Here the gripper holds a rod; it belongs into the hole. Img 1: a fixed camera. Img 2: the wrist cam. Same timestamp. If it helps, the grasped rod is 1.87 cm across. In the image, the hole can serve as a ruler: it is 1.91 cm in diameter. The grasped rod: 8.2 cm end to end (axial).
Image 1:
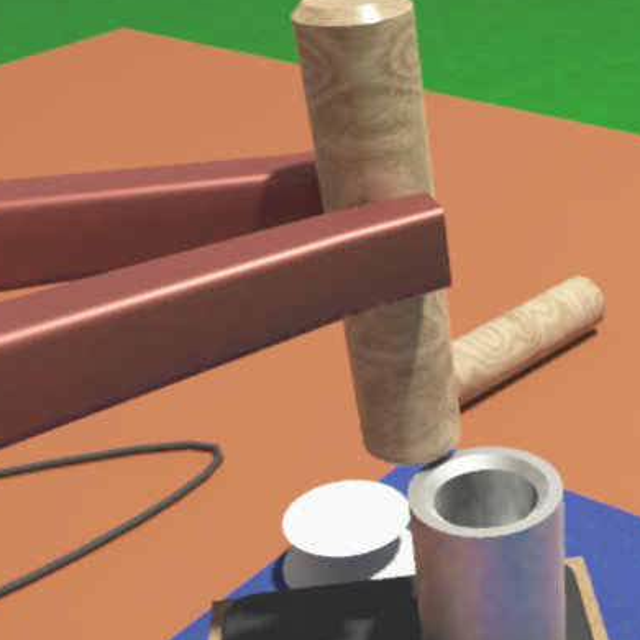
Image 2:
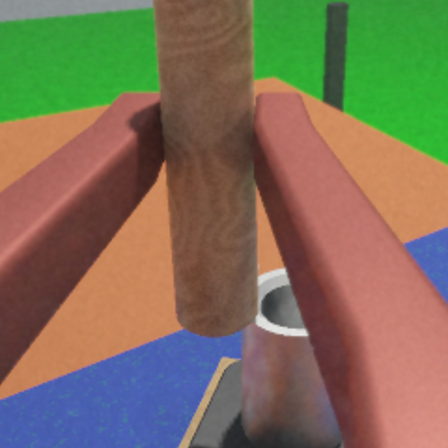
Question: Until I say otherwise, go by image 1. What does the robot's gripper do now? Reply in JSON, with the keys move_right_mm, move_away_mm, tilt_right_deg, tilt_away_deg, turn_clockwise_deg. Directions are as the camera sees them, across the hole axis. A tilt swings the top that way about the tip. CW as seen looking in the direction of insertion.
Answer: {"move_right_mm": 12.5, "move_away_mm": -16.0, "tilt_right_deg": 2, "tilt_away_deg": -1, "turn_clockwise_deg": 0}
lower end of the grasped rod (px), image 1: (413, 444)
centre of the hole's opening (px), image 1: (485, 489)
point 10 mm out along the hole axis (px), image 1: (482, 443)
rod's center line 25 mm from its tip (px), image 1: (396, 326)
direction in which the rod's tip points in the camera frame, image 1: [0.06, 0.83, 0.56]
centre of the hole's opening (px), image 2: (300, 299)
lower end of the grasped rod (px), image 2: (218, 316)
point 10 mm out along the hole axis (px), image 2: (301, 263)
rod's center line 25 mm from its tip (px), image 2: (213, 221)
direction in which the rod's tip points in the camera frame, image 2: [-0.02, 0.93, 0.37]
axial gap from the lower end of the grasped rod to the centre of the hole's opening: 0.4 mm
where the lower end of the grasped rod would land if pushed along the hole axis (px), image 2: (218, 318)
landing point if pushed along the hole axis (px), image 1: (413, 446)
